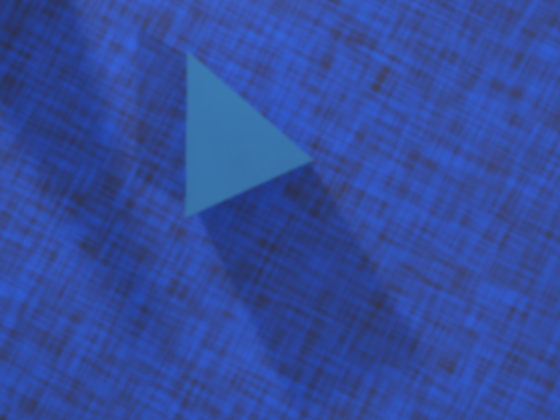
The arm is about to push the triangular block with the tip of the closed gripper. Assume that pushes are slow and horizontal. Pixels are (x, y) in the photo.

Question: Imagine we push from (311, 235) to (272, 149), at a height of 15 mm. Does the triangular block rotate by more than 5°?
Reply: Yes

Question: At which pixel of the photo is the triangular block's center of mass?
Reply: (231, 143)
